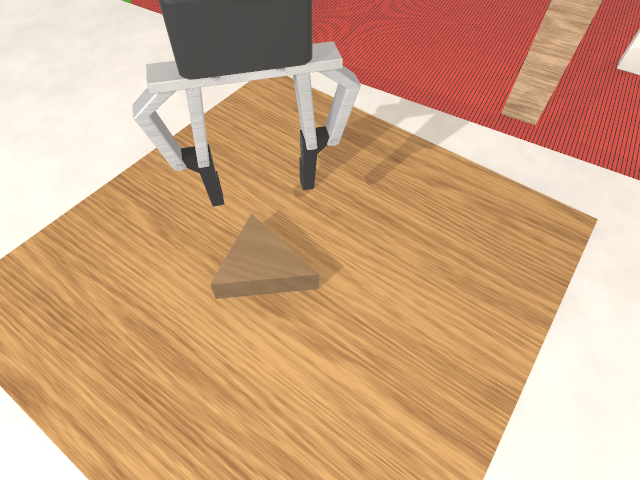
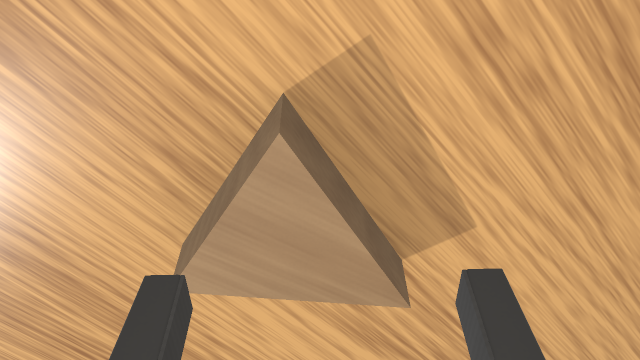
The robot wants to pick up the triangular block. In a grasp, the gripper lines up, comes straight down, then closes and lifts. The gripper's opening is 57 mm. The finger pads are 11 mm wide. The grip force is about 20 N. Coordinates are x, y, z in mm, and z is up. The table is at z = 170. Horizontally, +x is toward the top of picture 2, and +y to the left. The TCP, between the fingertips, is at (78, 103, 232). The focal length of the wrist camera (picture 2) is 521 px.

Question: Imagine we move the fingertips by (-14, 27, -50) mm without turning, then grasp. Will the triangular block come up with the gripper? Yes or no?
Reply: No

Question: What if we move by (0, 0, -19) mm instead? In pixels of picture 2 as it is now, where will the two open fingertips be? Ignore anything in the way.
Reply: (202, 231) and (439, 227)

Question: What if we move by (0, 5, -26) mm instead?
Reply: (187, 213) and (414, 208)
